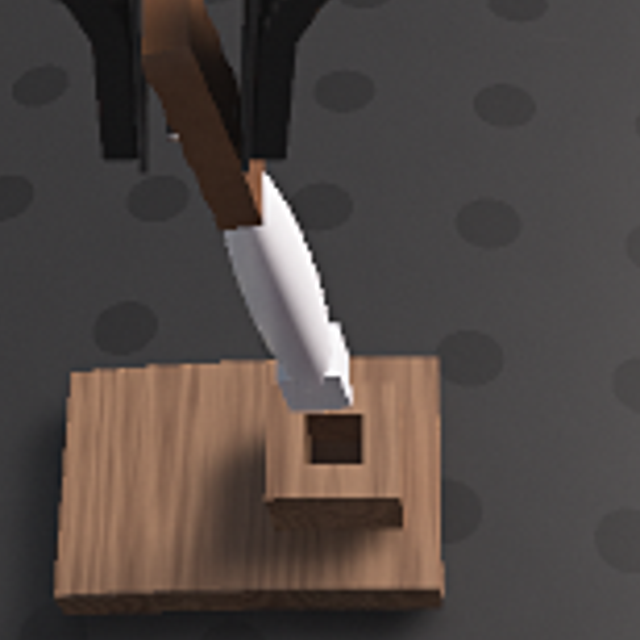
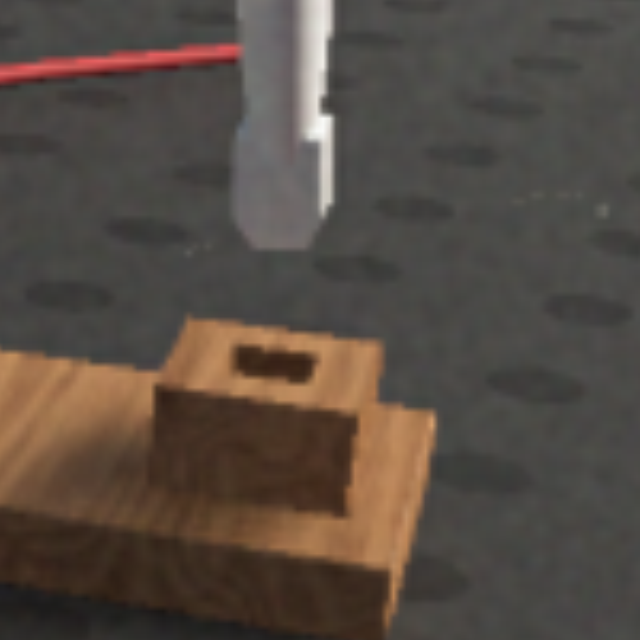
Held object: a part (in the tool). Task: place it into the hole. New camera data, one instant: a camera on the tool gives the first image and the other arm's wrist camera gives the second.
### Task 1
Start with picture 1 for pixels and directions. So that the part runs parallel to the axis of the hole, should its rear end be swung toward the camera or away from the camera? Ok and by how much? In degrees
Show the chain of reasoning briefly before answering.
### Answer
Tip at (324, 396)
50 mm back along its center line: (227, 155)
If it were straight, that would be at (275, 151)
The difference has a component of 5.3 px away from the camera
At about 7.32 px/mm, that's 5.3 / 7.32 = 0.7 mm
Its rear end leans asin(0.7 / 50) = 1° that way, so its tip points toward the camera
Final answer: toward, 1 deg
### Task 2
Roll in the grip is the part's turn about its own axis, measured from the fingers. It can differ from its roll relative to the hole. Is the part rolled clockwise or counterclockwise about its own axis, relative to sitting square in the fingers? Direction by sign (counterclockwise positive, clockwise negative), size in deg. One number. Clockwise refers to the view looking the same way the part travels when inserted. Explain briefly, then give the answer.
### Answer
Across its tip, its midline runs from (306, 397) to (341, 394)
Square in the fingers, that would run from (306, 397) to (341, 394)
So it's rolled about 0°
Final answer: 0
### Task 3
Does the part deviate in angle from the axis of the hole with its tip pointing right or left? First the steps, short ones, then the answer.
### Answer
Tip at (324, 396)
50 mm back along its center line: (227, 155)
If it were straight, that would be at (275, 151)
The difference has a component of 48.0 px left
At about 10.36 px/mm, that's 48.0 / 10.36 = 4.6 mm
Its rear end leans asin(4.6 / 50) = 5° that way, so its tip points right
Final answer: right
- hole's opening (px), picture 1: (333, 439)
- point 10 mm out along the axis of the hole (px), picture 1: (326, 403)
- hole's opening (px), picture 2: (271, 363)
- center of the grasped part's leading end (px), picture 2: (282, 242)
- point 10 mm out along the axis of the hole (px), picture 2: (282, 261)
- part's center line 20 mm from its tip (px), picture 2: (283, 26)
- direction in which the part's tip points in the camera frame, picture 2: [0.07, 0.93, 0.35]
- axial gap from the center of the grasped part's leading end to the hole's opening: 11.9 mm
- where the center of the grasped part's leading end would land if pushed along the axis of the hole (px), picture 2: (269, 363)
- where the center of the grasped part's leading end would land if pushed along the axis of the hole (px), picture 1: (332, 439)
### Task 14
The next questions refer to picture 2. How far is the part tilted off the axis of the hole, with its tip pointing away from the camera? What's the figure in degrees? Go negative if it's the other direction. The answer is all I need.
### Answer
-1
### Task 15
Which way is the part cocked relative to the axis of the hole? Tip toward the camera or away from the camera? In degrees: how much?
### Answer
toward, 1 deg
